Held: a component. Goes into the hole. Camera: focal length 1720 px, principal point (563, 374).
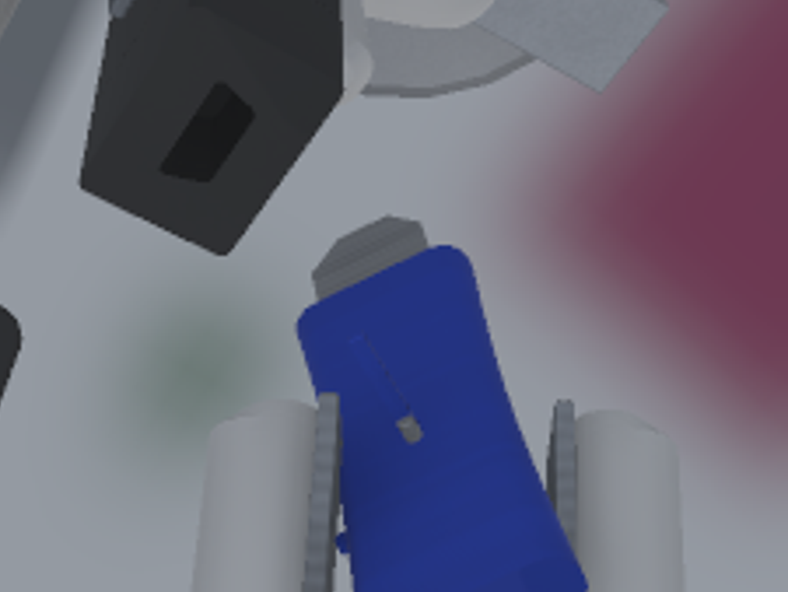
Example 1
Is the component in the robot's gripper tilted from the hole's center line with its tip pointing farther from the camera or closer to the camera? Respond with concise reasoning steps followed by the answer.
If it were straight, the component would be seen about 35° from end-on
It's seen about 31° from end-on
Its back end leans 35 - 31 = 4° closer to the camera, so its tip points farther from the camera
Answer: Farther

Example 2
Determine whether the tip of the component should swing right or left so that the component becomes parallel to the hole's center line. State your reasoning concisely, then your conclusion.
Tip at (367, 235)
30 mm back along its center line: (431, 470)
If it were straight, that would be at (378, 500)
The difference has a component of 51.8 px right
At about 15.5 px/mm, that's 51.8 / 15.5 = 3.3 mm
Its back end leans asin(3.3 / 30) = 6° that way, so its tip points left
Answer: Right

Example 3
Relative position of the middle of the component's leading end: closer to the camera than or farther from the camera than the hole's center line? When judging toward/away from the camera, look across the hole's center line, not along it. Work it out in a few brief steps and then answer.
Tip at (367, 235), hole at (210, 137)
Gap along the axis ≈ 2.9 mm
Pushed straight in, it lands at (366, 215)
Its miss has a component of 71.5 px farther from the camera
Scale that way ≈ 10.86 px/mm
Offset = 71.5 / 10.86 = 6.6 mm
Answer: Farther

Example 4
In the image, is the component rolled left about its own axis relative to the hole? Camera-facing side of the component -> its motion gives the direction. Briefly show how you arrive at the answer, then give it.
Across its tip, its midline runs from (341, 248) to (392, 223)
Matched to the hole, that would run from (352, 257) to (382, 213)
So it's rolled about 32° right
Answer: No

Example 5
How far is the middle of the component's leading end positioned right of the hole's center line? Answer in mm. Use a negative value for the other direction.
12.1

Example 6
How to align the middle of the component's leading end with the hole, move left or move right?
Left

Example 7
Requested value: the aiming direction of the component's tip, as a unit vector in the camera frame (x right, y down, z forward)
[-0.23, -0.57, 0.79]

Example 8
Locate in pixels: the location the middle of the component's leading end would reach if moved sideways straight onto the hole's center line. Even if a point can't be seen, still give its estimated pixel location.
(208, 158)
